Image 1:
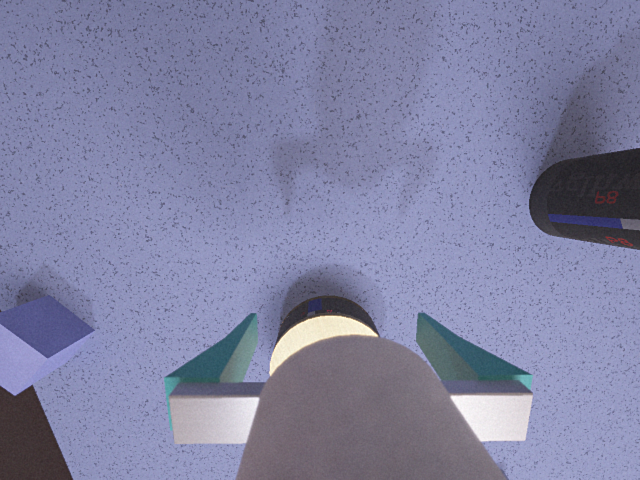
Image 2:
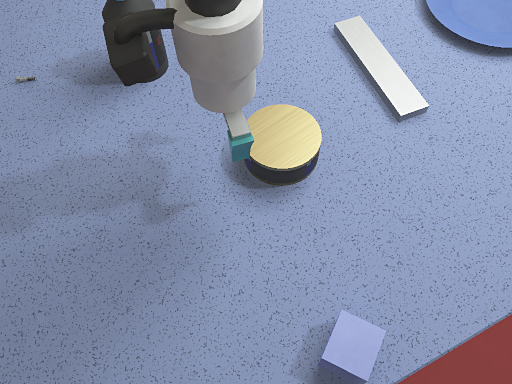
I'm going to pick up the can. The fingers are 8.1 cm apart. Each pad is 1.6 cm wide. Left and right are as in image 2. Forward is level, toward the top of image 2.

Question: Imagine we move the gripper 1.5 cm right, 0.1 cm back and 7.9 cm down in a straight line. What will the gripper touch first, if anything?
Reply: The table
